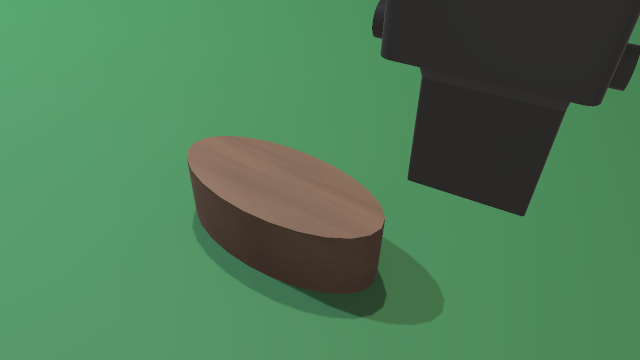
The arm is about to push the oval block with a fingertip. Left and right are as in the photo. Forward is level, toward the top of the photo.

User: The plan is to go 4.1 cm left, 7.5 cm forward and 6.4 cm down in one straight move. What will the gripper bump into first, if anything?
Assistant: The oval block
